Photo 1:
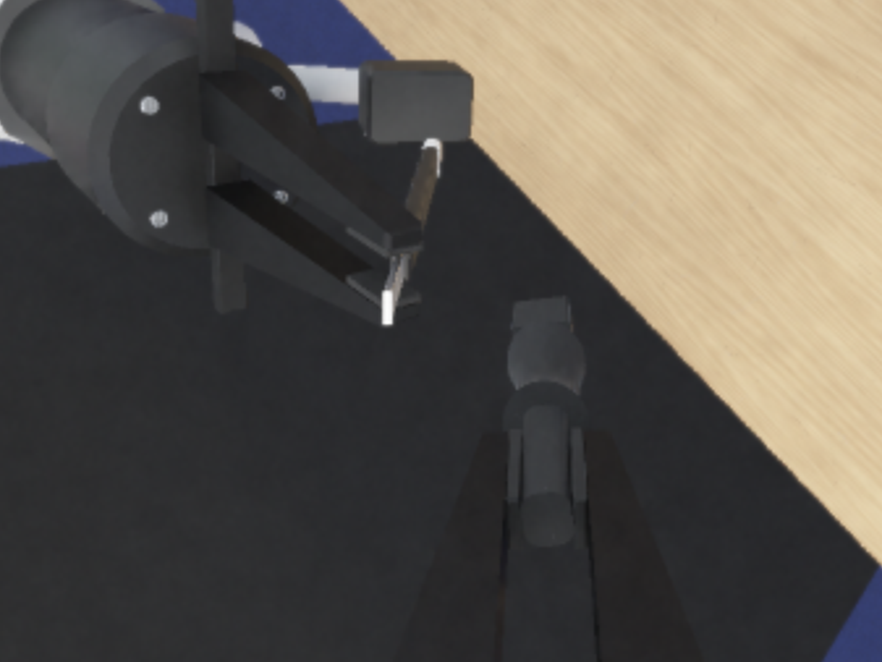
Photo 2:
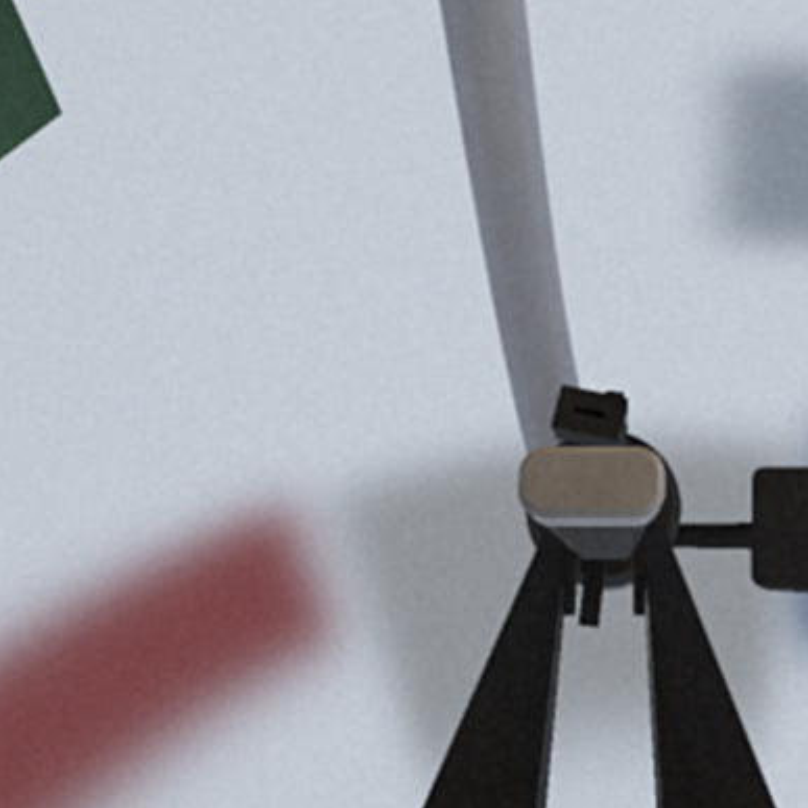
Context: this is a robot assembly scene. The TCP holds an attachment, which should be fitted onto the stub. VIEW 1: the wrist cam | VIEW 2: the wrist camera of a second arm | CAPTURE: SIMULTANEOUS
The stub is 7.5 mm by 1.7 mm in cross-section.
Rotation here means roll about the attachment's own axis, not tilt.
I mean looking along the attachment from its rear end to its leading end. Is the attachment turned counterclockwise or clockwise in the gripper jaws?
Counterclockwise
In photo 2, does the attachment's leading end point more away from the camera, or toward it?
Toward
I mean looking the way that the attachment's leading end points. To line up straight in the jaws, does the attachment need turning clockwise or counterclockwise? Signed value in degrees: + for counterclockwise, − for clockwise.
-6
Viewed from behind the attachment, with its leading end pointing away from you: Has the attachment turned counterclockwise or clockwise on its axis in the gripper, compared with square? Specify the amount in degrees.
Counterclockwise, 6 degrees
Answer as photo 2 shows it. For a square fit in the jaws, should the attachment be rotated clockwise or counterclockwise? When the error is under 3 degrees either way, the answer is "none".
Counterclockwise
